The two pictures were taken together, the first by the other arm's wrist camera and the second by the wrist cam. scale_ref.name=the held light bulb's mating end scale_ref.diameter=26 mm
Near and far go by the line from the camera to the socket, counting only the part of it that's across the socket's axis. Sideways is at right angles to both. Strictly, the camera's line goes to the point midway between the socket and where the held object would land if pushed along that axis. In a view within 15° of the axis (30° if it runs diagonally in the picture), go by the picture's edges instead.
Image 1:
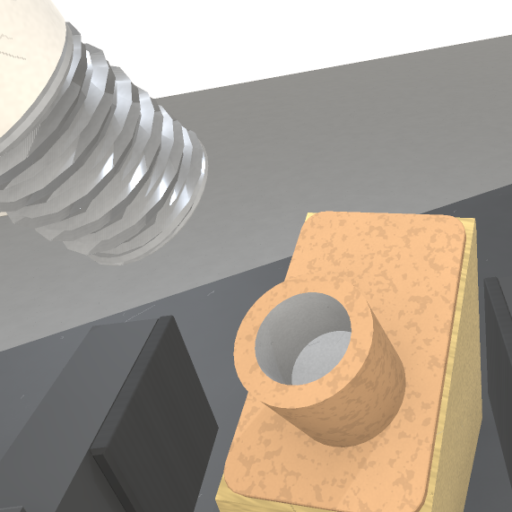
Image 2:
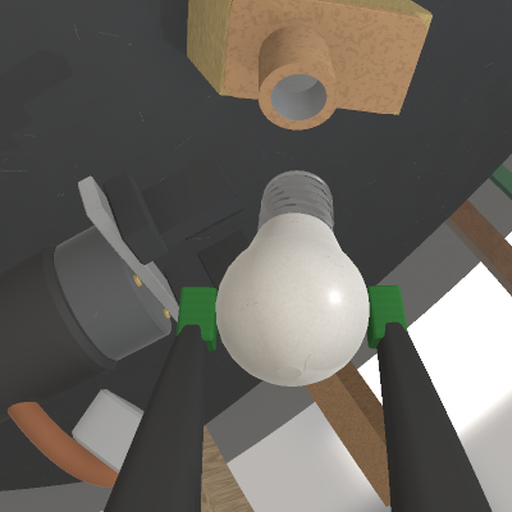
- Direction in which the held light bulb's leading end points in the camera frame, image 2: [0.08, -0.59, 0.80]
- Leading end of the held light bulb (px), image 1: (146, 197)
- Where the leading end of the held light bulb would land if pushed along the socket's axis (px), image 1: (298, 353)

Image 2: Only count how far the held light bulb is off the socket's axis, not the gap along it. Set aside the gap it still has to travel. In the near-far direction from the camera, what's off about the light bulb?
It's too near the camera.

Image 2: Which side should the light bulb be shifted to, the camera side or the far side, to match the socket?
The far side, 1 mm.
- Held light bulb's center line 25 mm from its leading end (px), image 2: (295, 243)
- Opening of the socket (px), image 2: (298, 98)
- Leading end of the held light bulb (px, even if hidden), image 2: (297, 198)
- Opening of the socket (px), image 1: (302, 336)
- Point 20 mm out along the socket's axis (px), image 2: (301, 122)
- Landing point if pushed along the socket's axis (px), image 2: (289, 97)
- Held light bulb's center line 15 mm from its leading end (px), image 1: (62, 140)
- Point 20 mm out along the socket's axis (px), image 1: (271, 302)

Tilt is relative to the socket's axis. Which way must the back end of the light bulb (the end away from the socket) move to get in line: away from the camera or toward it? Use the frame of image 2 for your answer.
Away from the camera

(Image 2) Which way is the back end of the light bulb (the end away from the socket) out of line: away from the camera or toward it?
Toward it

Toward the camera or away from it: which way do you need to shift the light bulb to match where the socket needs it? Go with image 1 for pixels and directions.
Away

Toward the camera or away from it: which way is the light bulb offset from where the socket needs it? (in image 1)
Toward
